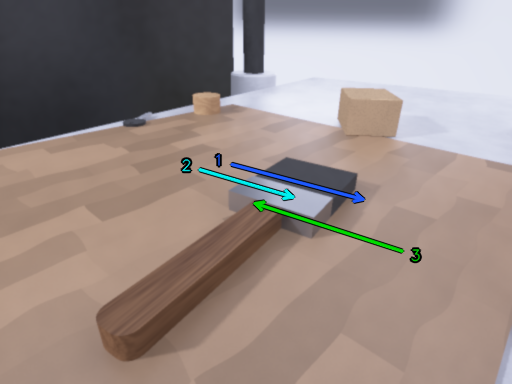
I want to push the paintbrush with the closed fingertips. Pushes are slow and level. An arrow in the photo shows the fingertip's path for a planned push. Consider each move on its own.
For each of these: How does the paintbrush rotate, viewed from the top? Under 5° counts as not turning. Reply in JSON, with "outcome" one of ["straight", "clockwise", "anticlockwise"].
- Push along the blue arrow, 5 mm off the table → {"outcome": "clockwise"}
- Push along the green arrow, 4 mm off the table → {"outcome": "anticlockwise"}
